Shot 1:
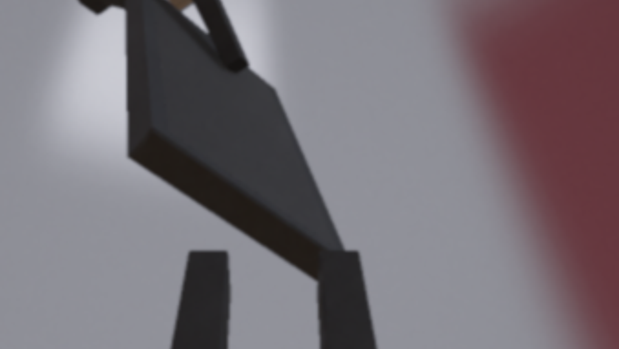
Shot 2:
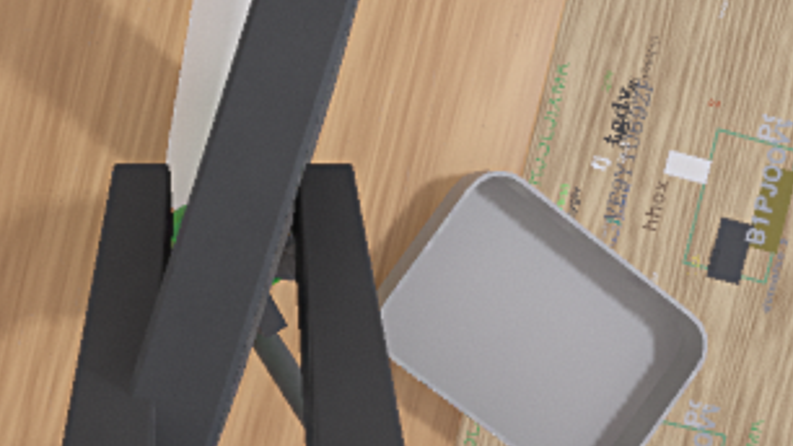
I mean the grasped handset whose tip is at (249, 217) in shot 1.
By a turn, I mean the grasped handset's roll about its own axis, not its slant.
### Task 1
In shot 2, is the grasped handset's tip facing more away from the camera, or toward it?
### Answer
away

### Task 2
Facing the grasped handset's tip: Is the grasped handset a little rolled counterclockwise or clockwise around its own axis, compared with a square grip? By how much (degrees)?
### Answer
counterclockwise, 18°
